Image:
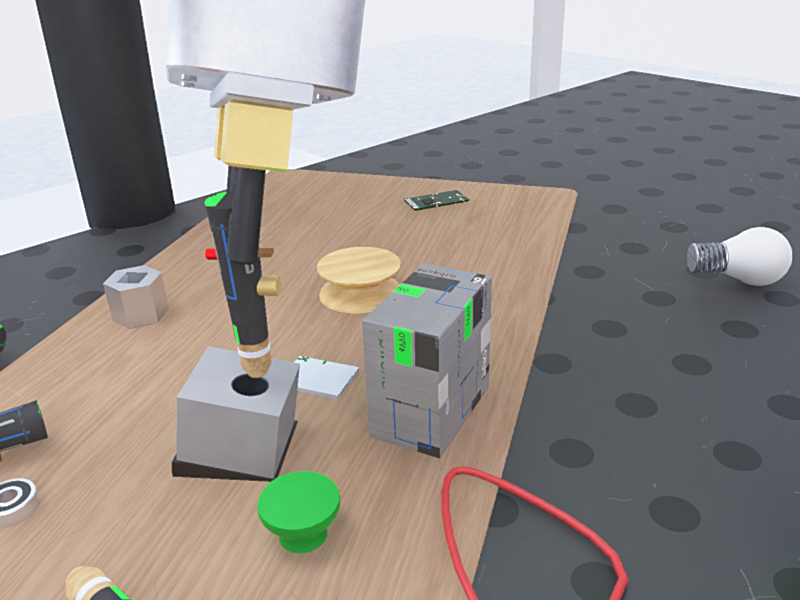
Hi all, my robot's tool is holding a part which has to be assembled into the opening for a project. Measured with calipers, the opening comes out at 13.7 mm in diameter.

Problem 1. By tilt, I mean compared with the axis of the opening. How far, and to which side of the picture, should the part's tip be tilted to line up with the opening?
11° to the left

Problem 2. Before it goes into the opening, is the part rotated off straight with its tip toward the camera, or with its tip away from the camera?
It's rotated with its tip toward the camera.

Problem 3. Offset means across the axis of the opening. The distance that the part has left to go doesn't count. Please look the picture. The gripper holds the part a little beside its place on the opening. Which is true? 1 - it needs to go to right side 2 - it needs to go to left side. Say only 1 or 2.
2

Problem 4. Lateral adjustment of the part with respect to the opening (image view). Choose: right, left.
Left

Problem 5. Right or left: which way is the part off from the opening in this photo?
It's off to the right.
